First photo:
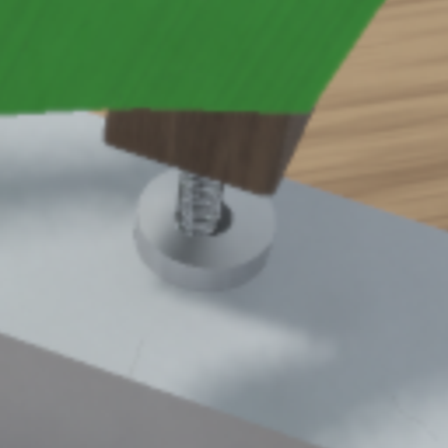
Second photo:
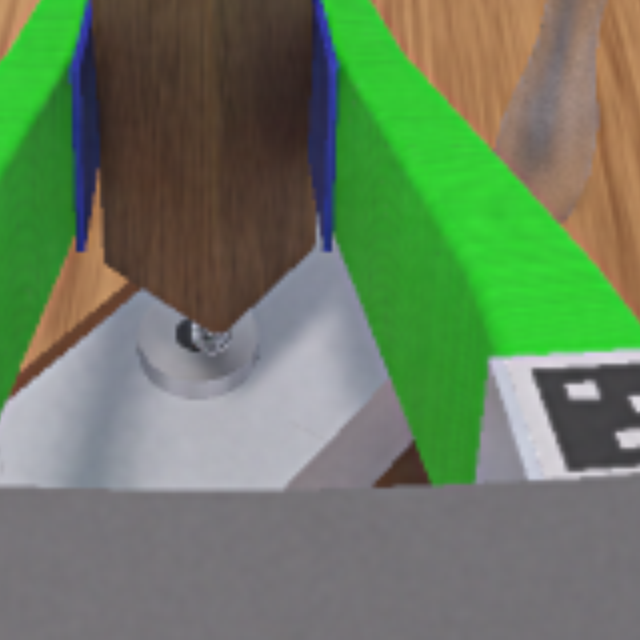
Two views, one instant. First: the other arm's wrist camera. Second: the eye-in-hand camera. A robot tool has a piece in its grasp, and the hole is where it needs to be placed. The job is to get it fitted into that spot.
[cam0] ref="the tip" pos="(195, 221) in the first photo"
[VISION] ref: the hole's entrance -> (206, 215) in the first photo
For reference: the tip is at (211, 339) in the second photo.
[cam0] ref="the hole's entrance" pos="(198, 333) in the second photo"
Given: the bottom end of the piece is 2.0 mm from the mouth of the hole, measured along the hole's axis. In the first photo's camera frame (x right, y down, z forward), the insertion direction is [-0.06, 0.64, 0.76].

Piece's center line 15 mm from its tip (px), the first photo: (208, 143)
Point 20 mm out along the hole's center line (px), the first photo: (224, 114)
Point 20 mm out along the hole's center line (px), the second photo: (198, 251)
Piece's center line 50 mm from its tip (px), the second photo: (205, 105)
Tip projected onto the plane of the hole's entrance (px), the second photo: (211, 347)
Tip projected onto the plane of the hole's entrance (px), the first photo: (193, 230)
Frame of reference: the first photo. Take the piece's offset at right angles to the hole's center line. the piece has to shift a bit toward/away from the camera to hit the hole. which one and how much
away, 3 mm
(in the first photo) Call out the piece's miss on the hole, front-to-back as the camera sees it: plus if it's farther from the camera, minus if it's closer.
-3 mm
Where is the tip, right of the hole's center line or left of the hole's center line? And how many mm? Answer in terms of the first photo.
Left, 1 mm
